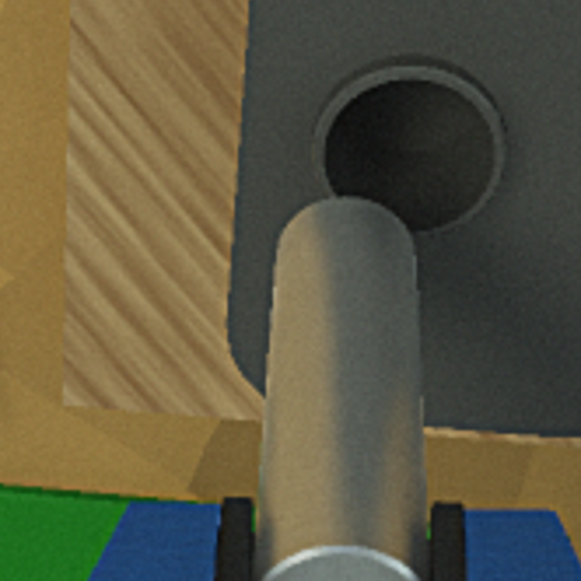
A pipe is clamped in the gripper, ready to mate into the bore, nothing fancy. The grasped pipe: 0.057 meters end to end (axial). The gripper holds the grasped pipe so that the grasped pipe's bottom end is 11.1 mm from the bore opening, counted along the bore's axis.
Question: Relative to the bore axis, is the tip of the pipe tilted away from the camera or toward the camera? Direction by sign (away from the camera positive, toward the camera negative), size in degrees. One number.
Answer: 2
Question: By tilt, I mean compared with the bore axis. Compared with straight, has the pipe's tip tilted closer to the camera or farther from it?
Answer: Farther from the camera.
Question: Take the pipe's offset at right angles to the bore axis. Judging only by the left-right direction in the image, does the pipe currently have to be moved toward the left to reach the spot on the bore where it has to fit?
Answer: No
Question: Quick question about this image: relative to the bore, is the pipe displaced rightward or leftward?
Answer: It's displaced leftward.
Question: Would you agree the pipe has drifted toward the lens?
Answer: No
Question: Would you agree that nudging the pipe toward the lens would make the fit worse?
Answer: No
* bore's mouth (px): (409,157)
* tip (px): (346,259)
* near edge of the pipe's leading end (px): (344,196)
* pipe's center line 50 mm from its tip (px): (341,564)
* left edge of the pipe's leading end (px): (276,260)
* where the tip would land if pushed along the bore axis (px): (347,205)
